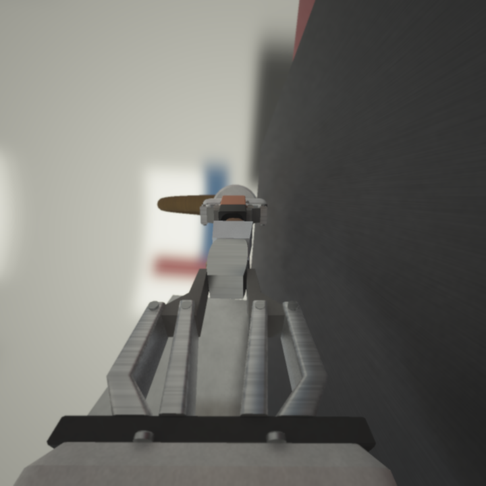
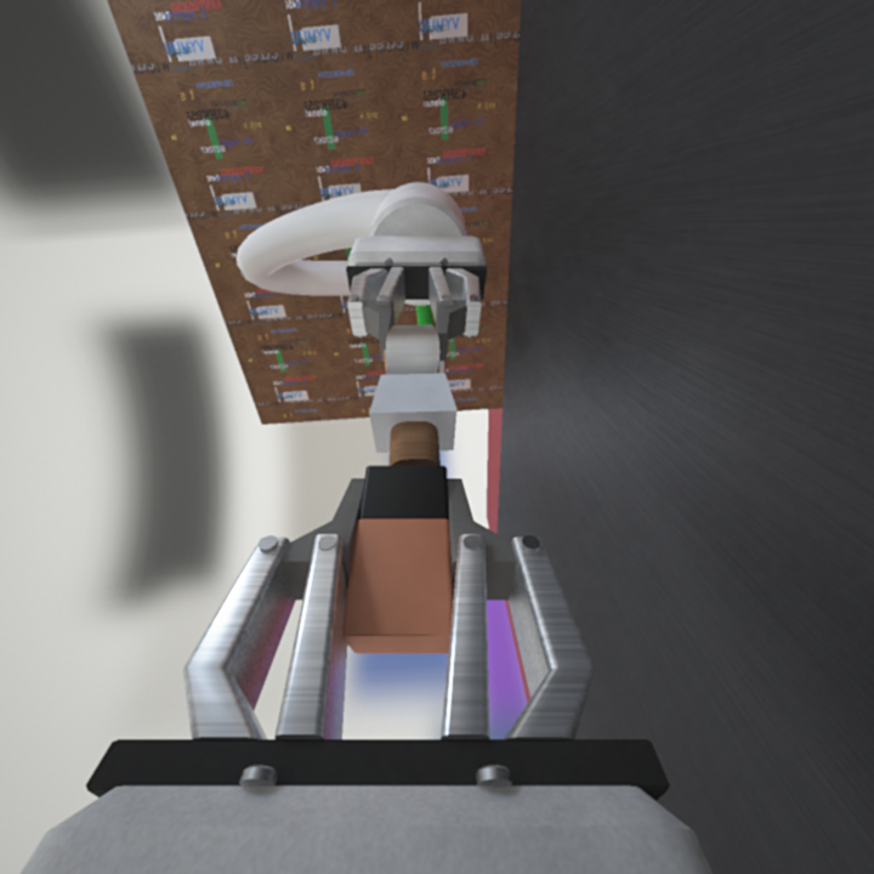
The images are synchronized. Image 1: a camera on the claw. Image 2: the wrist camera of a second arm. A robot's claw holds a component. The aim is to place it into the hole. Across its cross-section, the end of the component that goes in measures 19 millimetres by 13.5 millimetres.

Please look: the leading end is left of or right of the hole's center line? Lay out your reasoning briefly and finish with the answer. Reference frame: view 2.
Leading end at x=414, y=469, hole at x=407, y=483
Gap along the axis ≈ 6.1 mm
Pushed straight in, it lands at x=414, y=483
Its miss has a component of 6.4 px right
Scale that way ≈ 2.85 px/mm
Offset = 6.4 / 2.85 = 2.2 mm
=> Right

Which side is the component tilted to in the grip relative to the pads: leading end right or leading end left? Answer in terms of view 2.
Right

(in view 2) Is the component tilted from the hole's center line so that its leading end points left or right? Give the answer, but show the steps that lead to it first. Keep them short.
Leading end at x=414, y=469
50 mm back along its center line: x=413, y=381
If it were straight, that would be at x=417, y=381
The difference has a component of 4.2 px left
At about 2.18 px/mm, that's 4.2 / 2.18 = 1.9 mm
Its back end leans asin(1.9 / 50) = 2° that way, so its leading end points right
=> Right

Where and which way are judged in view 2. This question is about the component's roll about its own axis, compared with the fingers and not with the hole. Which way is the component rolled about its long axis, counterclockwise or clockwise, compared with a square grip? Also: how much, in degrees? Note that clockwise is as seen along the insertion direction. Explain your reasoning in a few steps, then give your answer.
Across its leading end, its midline runs from x=390, y=470 to x=439, y=469
Square in the fingers, that would run from x=390, y=470 to x=439, y=469
So it's rolled about 0°
=> 0°

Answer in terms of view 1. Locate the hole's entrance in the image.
x=232, y=221

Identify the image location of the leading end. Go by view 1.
x=234, y=224

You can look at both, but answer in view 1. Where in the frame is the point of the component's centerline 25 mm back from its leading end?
x=232, y=237

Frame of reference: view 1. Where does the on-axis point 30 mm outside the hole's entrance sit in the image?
x=231, y=236

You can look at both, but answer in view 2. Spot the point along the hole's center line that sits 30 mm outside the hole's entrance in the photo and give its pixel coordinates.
x=410, y=422

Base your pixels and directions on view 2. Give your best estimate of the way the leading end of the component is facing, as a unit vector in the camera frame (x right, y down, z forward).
[0.04, 0.74, -0.67]

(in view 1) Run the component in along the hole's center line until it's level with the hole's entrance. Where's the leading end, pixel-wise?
x=234, y=221
